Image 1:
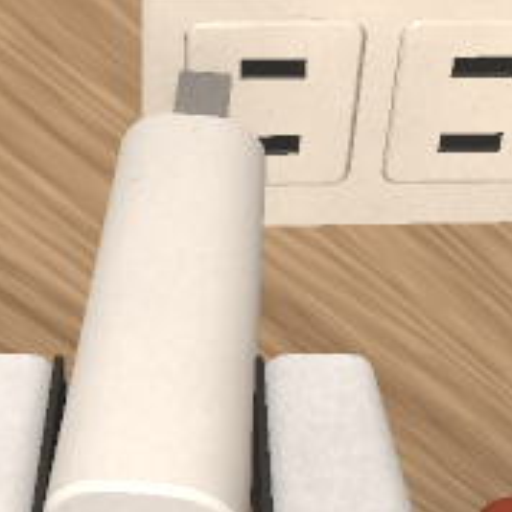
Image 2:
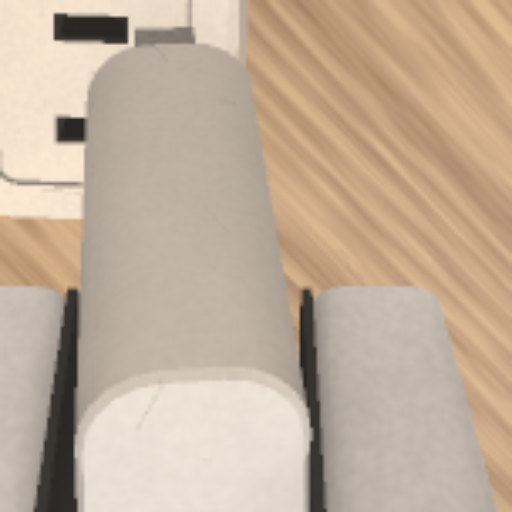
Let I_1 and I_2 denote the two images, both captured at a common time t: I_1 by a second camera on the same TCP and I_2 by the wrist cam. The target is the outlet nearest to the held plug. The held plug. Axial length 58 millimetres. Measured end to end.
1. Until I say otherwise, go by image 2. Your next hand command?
Swing the held plug's rear end 7 deg left, pivoting on its tip. Shift the held plug 8 mm left and 2 mm away from the camera. Then guide it straight in.
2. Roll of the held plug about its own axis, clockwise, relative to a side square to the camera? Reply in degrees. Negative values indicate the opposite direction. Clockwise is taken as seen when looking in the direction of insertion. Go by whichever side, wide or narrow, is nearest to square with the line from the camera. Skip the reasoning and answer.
2
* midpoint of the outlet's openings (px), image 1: (270, 108)
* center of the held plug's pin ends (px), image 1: (205, 114)
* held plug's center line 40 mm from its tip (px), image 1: (169, 403)
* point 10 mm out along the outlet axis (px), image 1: (278, 167)
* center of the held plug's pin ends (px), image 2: (165, 83)
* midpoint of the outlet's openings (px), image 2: (91, 80)
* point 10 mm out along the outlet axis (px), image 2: (77, 132)
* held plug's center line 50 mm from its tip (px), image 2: (189, 459)
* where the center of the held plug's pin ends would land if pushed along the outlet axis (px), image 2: (165, 80)
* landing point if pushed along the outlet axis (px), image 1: (205, 110)
